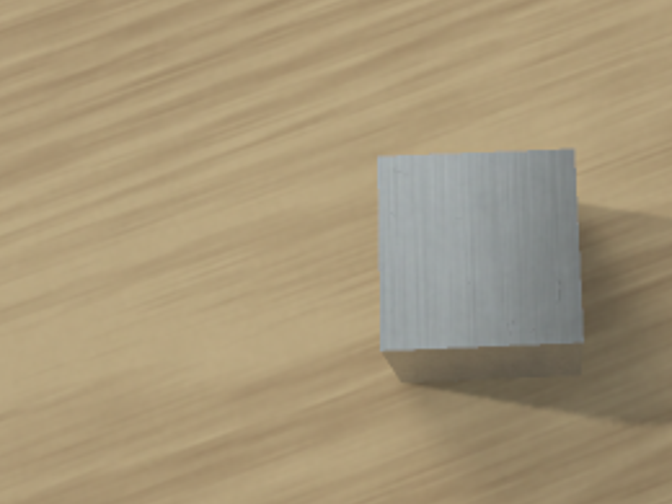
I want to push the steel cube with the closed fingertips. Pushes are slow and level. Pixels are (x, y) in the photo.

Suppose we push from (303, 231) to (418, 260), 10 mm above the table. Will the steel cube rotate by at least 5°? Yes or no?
No
